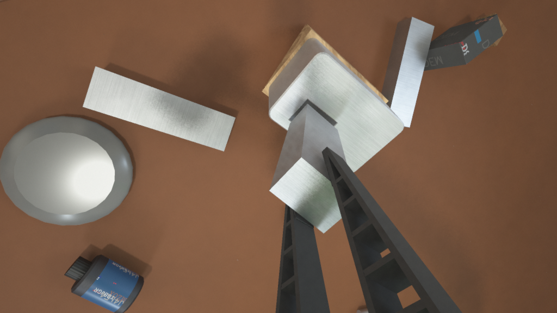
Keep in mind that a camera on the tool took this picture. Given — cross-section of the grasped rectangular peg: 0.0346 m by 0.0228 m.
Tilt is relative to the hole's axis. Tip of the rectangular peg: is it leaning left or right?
Right.
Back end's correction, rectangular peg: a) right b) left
a
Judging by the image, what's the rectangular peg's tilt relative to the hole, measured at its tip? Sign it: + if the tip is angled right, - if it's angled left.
4.4°
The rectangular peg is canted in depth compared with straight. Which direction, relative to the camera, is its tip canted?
Away from the camera
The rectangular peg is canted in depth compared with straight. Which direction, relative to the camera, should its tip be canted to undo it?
Toward the camera
